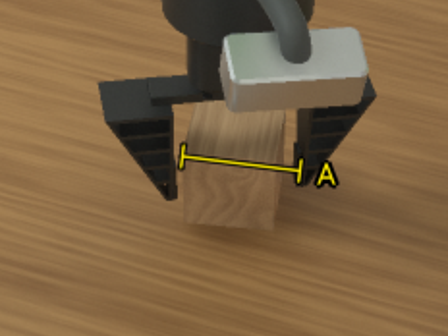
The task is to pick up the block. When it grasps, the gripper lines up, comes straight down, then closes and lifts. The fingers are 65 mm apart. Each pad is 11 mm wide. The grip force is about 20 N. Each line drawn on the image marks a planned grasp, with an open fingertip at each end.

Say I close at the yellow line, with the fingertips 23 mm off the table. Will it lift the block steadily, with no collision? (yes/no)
yes
